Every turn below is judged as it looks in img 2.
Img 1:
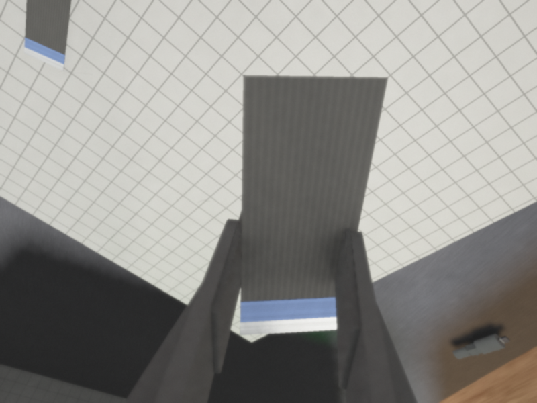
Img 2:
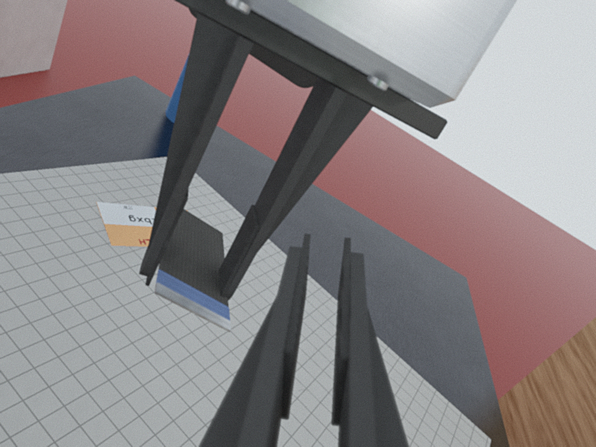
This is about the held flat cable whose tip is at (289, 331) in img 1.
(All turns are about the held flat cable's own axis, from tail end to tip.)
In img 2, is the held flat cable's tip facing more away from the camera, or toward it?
Toward
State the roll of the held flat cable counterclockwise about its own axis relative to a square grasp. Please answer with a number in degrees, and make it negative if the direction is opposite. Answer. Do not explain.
-13
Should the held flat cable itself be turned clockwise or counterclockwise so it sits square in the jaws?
Counterclockwise
